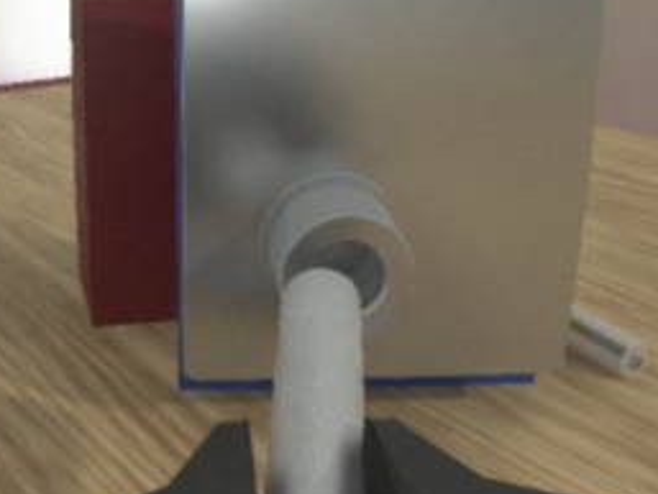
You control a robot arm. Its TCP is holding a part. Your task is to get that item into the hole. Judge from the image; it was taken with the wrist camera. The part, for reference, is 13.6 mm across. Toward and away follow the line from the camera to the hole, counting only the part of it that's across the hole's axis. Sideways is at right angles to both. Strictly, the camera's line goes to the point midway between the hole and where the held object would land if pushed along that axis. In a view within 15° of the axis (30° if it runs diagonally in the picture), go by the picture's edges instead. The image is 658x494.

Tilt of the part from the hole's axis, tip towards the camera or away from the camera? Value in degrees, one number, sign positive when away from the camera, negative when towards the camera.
-5.8

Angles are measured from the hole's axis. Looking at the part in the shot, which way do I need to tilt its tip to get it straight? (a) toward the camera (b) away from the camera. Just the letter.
b

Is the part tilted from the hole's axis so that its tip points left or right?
right

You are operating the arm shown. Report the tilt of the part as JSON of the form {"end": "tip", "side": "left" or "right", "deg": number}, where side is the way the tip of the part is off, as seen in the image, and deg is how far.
{"end": "tip", "side": "right", "deg": 10.4}

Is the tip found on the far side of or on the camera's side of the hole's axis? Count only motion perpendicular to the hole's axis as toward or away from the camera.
camera's side

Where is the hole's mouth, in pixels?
[348, 280]

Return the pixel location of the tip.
[320, 302]

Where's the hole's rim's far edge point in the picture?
[359, 313]

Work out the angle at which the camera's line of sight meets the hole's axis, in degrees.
23.8

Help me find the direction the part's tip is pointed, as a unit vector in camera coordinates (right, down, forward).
[0.14, -0.49, 0.86]

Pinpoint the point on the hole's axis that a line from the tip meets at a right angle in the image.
[357, 303]

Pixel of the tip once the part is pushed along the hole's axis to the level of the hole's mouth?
[313, 280]
